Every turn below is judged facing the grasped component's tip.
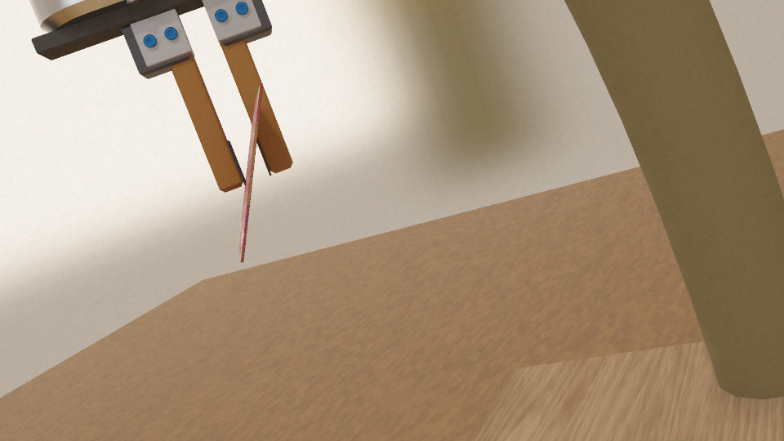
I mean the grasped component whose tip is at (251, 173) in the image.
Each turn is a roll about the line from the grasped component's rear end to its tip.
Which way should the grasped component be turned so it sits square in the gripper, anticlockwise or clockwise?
Anticlockwise
